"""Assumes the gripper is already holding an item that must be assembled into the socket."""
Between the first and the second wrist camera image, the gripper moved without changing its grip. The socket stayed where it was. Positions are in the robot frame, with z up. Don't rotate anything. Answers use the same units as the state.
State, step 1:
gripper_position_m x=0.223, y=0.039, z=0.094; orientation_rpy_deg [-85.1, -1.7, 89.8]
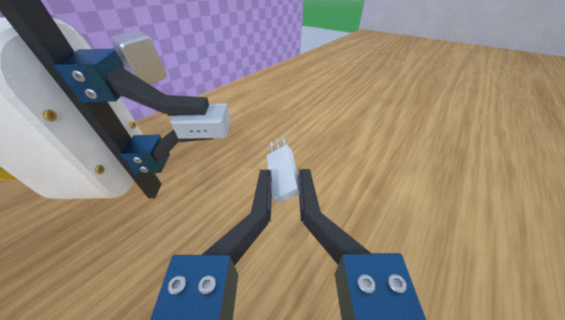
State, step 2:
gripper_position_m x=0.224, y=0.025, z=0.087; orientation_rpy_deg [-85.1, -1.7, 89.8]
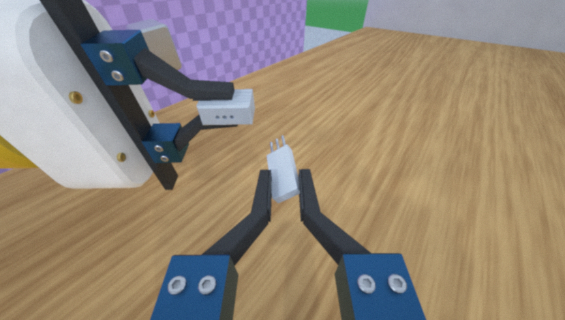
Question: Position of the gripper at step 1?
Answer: x=0.223, y=0.039, z=0.094

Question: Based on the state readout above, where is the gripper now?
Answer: x=0.224, y=0.025, z=0.087
